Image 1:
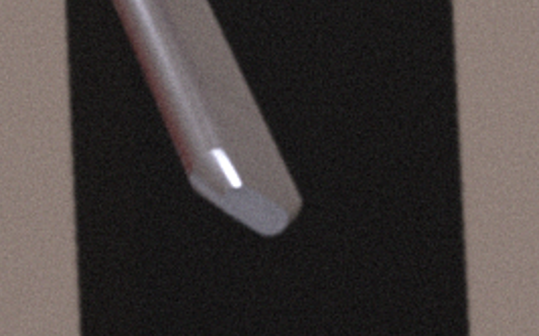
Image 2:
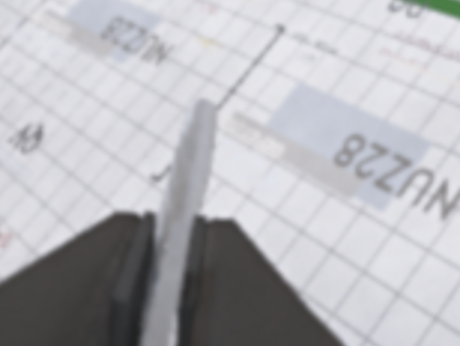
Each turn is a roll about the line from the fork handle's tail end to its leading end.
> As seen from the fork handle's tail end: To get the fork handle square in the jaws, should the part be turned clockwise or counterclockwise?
Counterclockwise
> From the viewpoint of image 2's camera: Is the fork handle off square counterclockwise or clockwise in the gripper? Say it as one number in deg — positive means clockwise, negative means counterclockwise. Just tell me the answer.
10
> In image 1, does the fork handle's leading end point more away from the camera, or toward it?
Toward
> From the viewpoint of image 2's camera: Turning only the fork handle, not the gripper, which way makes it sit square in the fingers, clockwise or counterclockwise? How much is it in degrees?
Counterclockwise, 10°
